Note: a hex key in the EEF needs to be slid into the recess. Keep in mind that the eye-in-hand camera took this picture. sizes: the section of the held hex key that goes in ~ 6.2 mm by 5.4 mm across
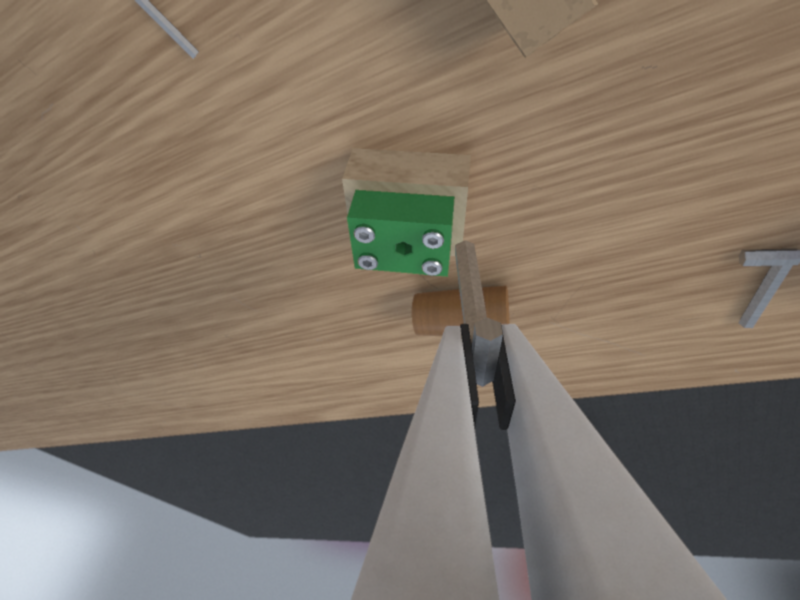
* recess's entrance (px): [403, 249]
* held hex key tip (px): [464, 247]
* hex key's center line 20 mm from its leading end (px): [472, 299]
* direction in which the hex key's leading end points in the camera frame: [-0.01, -0.74, 0.67]
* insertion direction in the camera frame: [0.14, -0.78, 0.61]
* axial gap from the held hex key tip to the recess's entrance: 12.5 mm
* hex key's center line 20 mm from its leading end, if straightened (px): [459, 302]
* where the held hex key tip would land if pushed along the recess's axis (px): [466, 218]

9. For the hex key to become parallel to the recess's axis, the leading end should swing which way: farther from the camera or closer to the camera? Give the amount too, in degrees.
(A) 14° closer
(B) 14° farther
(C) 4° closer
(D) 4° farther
C

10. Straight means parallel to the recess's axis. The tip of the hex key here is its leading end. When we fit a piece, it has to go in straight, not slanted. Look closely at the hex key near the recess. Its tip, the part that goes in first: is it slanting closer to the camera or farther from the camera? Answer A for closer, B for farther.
B

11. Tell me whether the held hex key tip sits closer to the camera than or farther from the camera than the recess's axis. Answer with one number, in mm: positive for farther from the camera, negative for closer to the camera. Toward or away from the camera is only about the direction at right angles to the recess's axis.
-17.2

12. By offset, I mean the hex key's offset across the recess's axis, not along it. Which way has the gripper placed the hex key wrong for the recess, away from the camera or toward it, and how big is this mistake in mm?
Toward the camera, 17.2 mm.

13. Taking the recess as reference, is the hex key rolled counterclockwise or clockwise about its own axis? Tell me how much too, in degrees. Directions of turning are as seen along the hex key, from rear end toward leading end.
1° counterclockwise

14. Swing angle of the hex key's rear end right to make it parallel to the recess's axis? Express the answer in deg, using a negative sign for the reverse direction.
-8

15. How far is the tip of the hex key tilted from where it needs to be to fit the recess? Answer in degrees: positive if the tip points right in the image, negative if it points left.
-8°
